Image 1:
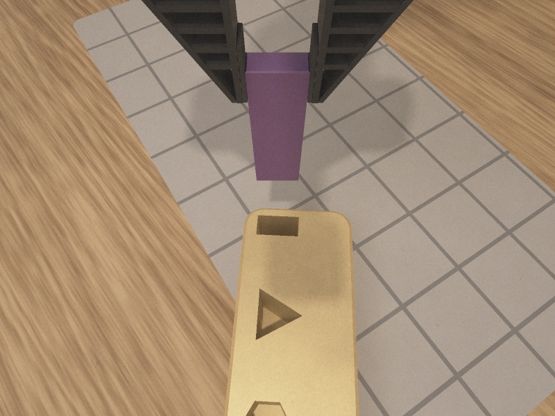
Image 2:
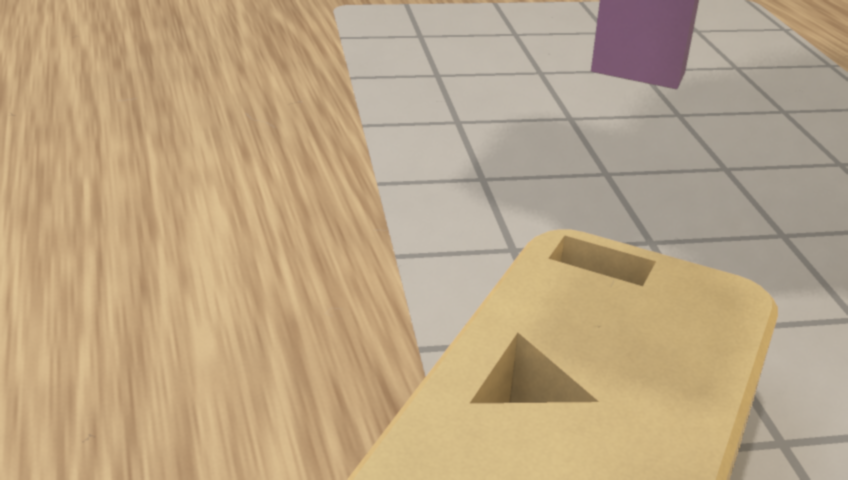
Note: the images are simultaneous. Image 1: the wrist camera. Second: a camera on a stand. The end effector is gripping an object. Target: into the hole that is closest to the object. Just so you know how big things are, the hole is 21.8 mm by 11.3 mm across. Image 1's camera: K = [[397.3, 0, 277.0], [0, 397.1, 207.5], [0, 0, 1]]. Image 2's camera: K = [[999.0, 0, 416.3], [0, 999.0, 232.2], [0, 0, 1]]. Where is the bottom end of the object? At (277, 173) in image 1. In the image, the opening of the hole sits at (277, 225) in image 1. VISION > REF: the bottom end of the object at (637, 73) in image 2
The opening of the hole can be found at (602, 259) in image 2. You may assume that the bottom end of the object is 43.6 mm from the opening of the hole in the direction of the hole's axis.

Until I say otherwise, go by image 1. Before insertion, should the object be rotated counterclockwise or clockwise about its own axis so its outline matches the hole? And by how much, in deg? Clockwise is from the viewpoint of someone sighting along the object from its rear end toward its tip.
clockwise, 3.0°

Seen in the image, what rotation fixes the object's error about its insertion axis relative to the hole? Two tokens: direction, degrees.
clockwise 3.0

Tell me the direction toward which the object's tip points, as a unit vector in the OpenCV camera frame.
[0.00, 0.38, 0.92]

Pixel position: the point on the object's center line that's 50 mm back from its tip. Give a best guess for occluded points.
(277, 100)

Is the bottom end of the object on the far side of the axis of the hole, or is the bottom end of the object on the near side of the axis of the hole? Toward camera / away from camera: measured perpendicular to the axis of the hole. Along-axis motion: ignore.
far side

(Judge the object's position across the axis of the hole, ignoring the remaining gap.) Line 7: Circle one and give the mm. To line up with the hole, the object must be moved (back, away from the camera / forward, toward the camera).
Forward, toward the camera, 3.9 mm

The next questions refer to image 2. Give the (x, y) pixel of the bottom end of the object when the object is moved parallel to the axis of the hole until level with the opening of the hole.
(607, 251)

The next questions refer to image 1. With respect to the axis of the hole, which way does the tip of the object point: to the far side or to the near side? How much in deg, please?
far side, 6.0°

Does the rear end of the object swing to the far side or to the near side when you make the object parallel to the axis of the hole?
far side

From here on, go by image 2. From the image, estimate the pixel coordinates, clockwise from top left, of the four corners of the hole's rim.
(564, 235), (656, 261), (642, 286), (548, 258)

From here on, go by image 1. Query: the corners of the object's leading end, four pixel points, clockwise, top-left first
(257, 166), (297, 166), (297, 180), (257, 180)

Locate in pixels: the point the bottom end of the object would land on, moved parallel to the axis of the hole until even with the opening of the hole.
(278, 218)

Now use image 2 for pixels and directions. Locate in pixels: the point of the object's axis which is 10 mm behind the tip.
(644, 29)

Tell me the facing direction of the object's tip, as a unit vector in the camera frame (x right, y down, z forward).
[-0.01, 0.79, 0.61]

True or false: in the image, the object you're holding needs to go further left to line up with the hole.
True

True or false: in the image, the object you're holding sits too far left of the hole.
False
